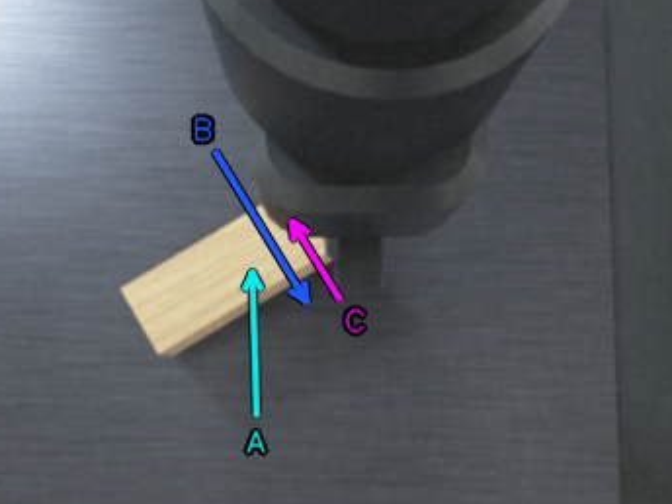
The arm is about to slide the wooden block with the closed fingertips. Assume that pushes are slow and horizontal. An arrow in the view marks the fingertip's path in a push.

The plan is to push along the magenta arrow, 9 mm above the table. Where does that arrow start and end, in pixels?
From [339, 298] to [292, 221]

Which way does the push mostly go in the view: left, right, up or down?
up

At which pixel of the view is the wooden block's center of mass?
[236, 271]

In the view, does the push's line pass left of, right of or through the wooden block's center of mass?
Right of it

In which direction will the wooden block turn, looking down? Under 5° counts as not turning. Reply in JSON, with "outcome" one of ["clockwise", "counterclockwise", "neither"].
{"outcome": "counterclockwise"}
